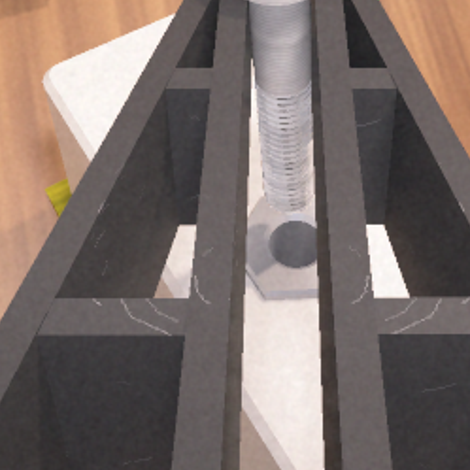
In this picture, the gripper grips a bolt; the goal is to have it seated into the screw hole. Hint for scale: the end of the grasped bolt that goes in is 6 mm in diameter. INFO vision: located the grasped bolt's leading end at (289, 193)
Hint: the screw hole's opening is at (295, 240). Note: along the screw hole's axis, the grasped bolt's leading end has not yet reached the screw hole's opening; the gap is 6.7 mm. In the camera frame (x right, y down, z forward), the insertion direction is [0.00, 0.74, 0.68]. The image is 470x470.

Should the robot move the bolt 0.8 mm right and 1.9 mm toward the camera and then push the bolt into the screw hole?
Not yet. Swing the bolt's tail end 2 deg right, pivoting on its tip. Then make that move, and push it straight in.
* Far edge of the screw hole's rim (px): (296, 217)
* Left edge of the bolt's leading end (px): (264, 193)
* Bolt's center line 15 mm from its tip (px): (285, 109)
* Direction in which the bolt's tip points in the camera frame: [0.03, 0.73, 0.69]
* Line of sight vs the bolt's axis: 34 deg
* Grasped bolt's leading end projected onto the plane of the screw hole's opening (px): (289, 226)
